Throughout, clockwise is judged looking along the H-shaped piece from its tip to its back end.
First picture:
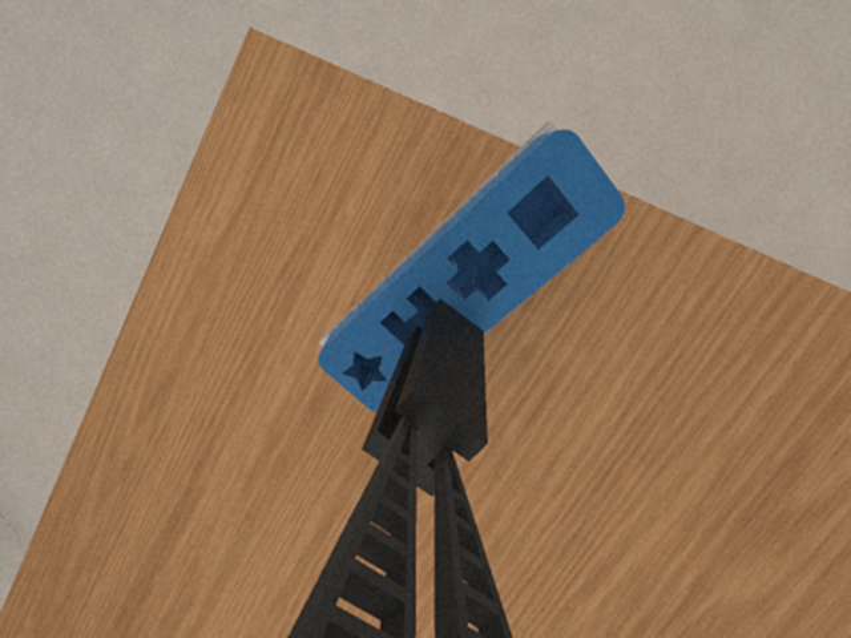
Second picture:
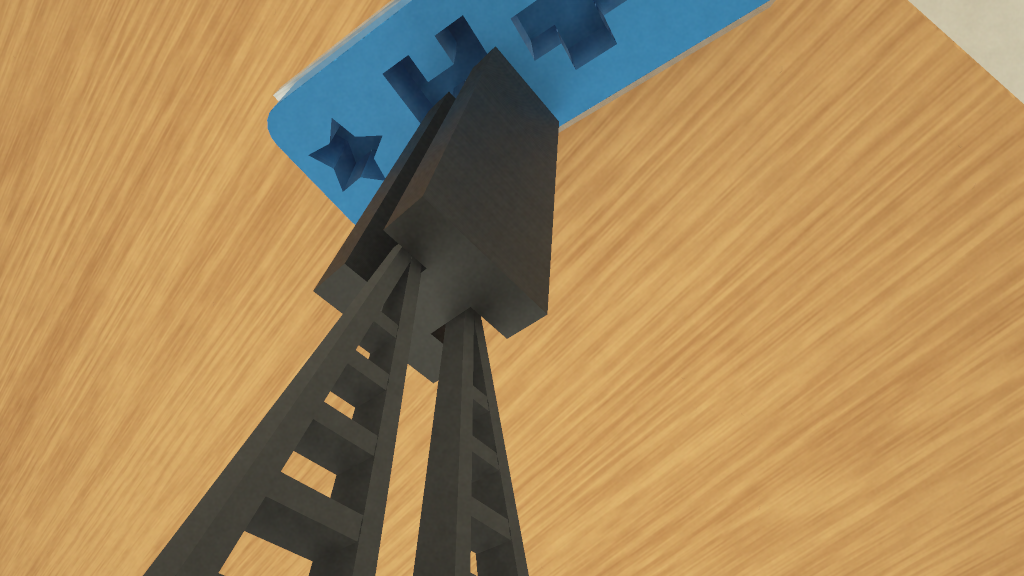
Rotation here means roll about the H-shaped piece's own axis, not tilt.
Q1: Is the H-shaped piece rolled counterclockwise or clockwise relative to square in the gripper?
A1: Clockwise

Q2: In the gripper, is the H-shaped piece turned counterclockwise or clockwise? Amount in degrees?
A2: Clockwise, 5 deg
